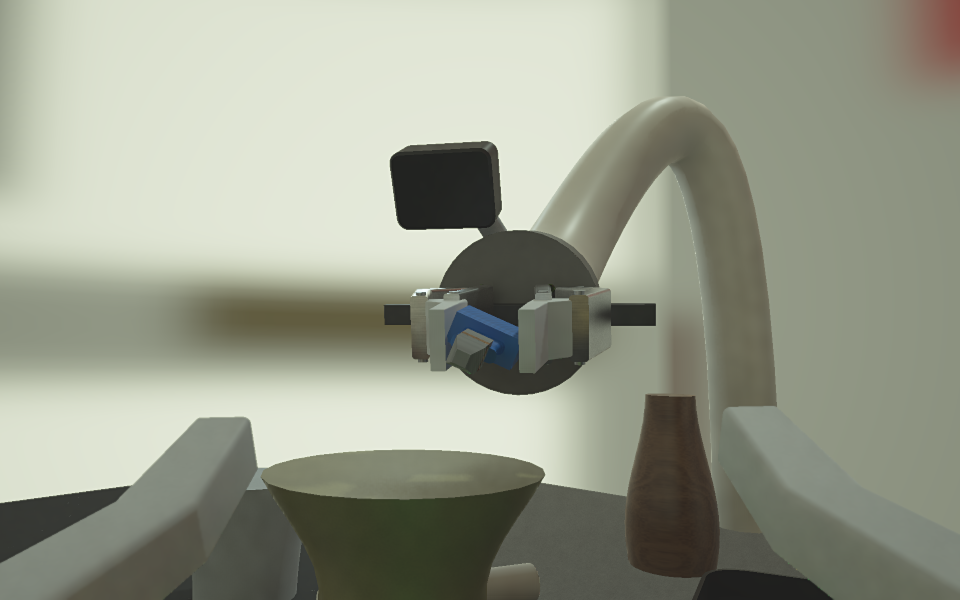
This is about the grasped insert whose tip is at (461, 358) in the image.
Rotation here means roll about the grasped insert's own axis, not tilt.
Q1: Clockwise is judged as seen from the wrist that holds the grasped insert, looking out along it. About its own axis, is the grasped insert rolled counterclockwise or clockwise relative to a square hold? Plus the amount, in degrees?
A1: counterclockwise, 24 degrees
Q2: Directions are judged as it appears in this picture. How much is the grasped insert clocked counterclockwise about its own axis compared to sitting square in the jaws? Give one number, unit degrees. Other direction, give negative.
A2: -24
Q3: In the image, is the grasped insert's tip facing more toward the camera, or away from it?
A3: toward
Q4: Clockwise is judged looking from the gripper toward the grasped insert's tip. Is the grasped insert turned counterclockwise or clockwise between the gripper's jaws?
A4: counterclockwise
